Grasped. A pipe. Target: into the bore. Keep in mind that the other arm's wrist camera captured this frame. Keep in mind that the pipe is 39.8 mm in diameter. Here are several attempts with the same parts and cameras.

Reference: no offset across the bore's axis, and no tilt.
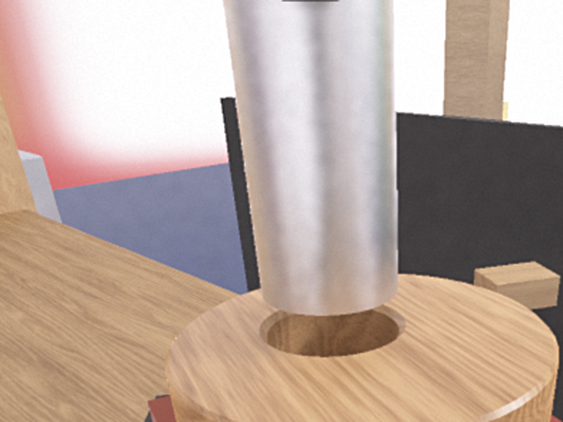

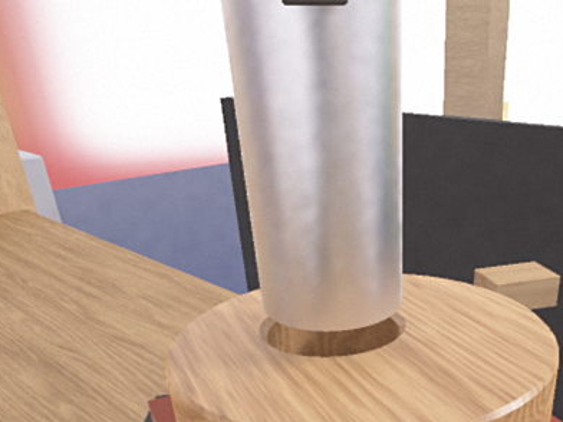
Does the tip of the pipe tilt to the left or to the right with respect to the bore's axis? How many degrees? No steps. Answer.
0 deg
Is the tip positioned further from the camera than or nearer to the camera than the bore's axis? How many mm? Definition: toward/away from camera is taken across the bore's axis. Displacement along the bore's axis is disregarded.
5.8 mm nearer
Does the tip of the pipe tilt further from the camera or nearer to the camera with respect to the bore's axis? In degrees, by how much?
3 deg further
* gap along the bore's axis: 10.2 mm

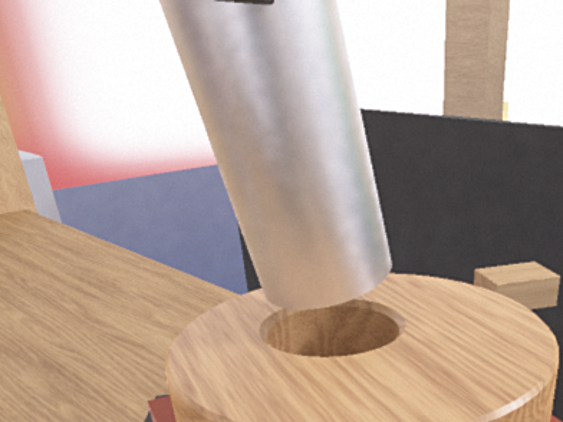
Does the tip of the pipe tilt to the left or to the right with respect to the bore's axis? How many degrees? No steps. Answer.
11 deg right
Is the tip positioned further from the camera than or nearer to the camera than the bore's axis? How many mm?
8.0 mm further
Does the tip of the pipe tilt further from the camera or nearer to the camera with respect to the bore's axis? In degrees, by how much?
6 deg further
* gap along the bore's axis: 12.8 mm

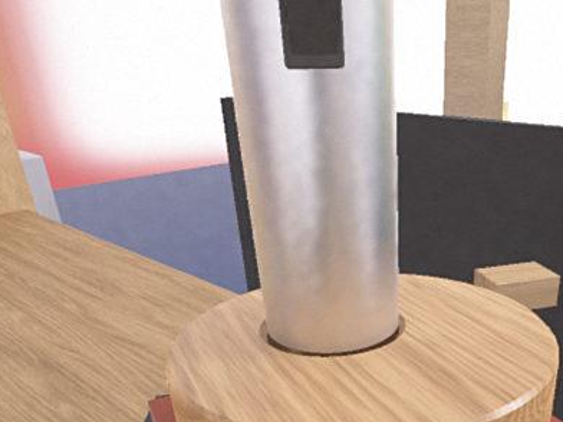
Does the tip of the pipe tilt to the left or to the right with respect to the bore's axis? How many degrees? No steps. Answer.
0 deg
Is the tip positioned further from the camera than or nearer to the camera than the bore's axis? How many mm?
0.0 mm
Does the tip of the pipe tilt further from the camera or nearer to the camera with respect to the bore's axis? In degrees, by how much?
3 deg further
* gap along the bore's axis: 1.0 mm

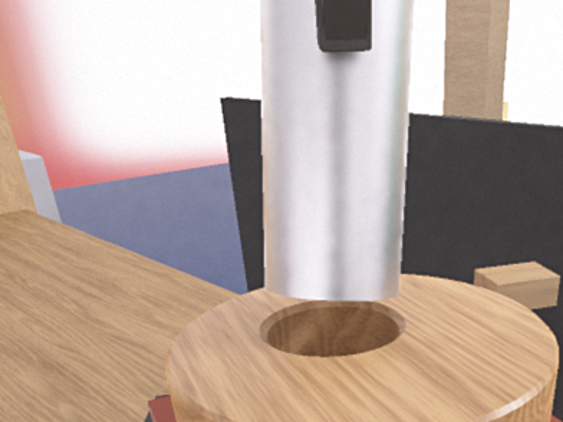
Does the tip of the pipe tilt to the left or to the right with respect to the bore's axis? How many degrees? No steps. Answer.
5 deg left
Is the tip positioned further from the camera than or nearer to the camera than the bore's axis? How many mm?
2.6 mm further
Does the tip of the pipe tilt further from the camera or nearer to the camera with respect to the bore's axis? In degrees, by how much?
12 deg nearer
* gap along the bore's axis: 10.0 mm

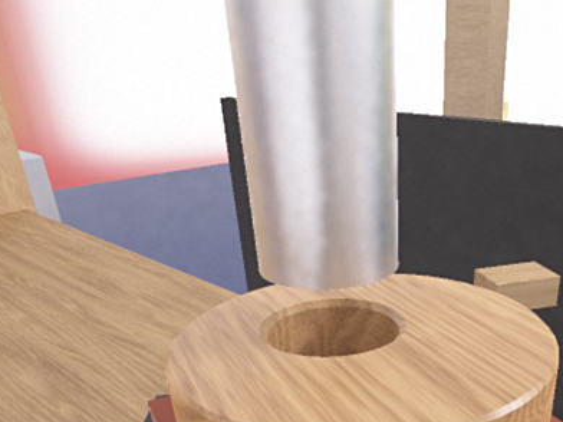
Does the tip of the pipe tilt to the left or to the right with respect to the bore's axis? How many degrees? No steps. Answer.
0 deg
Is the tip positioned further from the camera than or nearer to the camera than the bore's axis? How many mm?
0.2 mm further
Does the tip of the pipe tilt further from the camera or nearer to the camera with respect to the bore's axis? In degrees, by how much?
0 deg
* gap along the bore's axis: 18.2 mm

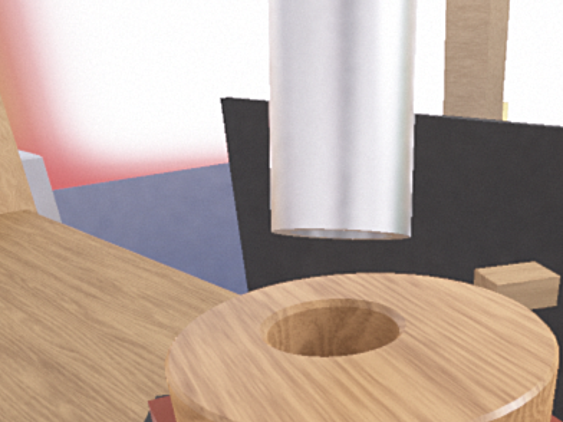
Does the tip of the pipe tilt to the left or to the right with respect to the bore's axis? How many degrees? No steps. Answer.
4 deg left
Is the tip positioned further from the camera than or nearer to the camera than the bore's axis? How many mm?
4.6 mm further
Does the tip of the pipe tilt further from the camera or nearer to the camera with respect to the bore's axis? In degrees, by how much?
19 deg nearer
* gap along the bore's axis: 25.9 mm

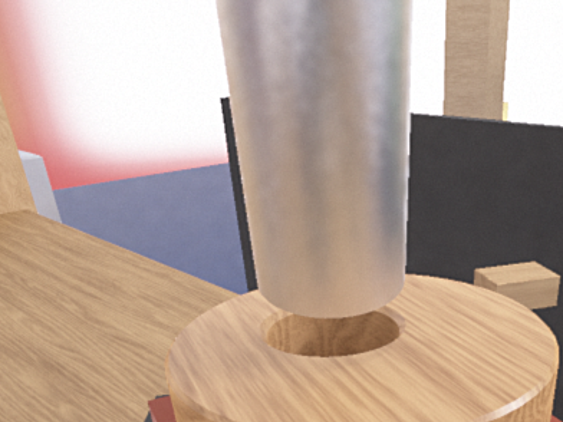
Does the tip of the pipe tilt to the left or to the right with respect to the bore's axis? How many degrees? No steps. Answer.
1 deg left
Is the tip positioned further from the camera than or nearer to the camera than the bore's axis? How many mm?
12.0 mm nearer
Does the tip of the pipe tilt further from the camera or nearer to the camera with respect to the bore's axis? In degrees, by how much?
11 deg further
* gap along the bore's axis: 18.9 mm
